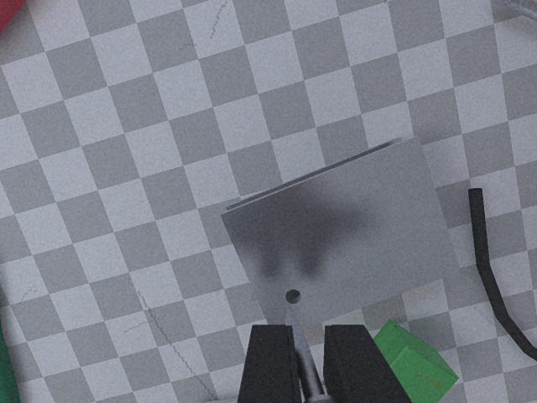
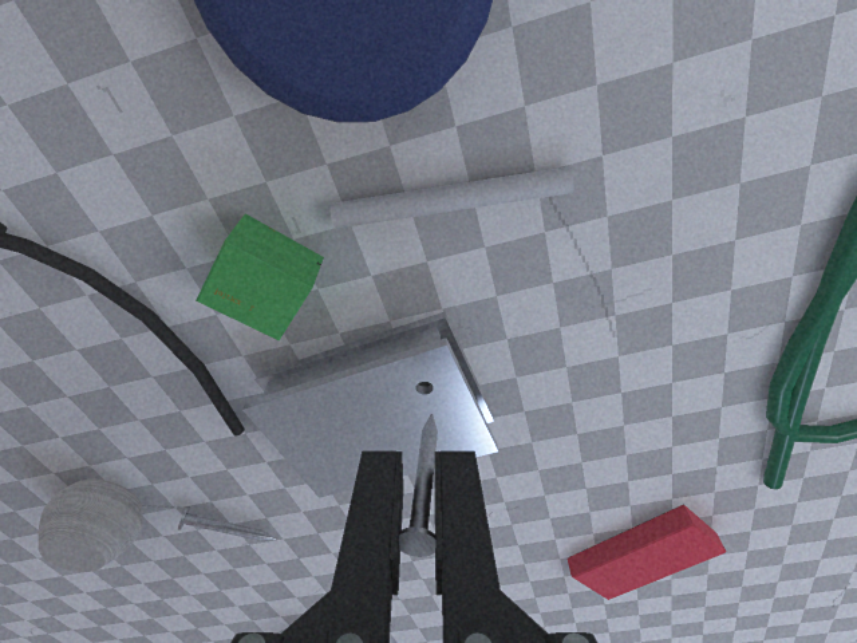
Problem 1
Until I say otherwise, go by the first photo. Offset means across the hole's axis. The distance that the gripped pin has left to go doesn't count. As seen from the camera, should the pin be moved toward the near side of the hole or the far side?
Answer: far
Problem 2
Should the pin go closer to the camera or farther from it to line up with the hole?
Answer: Farther
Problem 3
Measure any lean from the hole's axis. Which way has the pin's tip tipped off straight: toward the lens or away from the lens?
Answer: Toward the lens, by 2°.
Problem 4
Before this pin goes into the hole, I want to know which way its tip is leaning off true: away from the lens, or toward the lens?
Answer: Toward the lens
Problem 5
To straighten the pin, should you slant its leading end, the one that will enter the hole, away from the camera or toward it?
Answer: away
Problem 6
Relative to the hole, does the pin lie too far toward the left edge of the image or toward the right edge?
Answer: It lies too far toward the left edge.
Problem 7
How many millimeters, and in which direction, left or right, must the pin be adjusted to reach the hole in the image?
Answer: 2 mm, right
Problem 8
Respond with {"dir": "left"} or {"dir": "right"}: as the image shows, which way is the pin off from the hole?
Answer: {"dir": "left"}
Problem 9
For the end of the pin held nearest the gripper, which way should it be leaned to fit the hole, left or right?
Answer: left
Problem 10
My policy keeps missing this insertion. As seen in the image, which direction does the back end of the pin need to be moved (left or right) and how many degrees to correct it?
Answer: Left, 5 degrees
